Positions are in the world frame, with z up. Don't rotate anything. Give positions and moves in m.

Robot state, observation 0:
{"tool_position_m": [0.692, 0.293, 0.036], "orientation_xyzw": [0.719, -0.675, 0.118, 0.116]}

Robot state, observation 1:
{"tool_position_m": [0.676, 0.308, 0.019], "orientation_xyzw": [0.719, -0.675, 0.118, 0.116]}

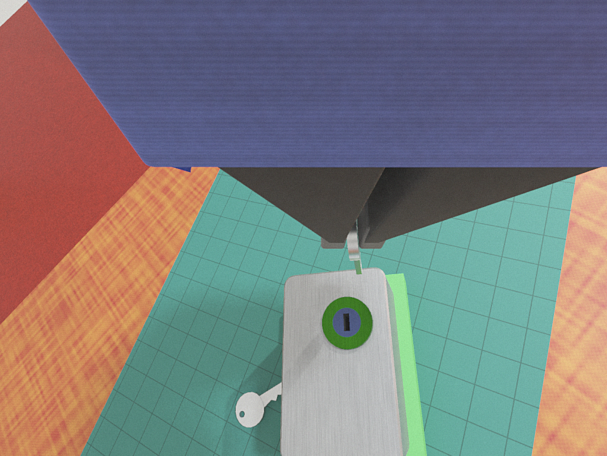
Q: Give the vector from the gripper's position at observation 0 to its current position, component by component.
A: [-0.016, 0.015, -0.017]
